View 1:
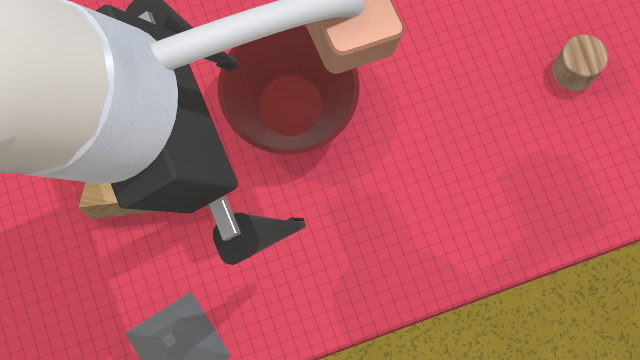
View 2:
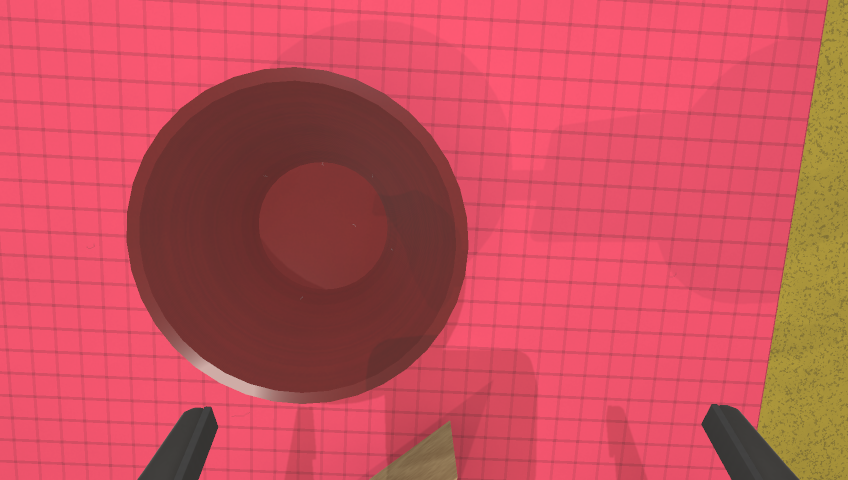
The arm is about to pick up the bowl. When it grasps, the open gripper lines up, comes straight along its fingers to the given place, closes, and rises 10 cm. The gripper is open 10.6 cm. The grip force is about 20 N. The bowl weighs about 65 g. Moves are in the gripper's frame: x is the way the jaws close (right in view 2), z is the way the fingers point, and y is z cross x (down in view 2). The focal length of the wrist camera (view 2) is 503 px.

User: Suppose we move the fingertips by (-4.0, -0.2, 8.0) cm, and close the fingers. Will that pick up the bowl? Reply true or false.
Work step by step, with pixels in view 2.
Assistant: Open fingertips: (174, 216) and (482, 216)
Their height above the table: 0.8 cm
Way in: clear.
The fingers overlap it by 3.9 cm from their tips.
Width at the pads: 9.0 cm
Once gripped, the pads press on it about 20° from head-on.
Weight: about 65 g
Center of mass: (314, 232)
The pads can hold that.
Answer: true
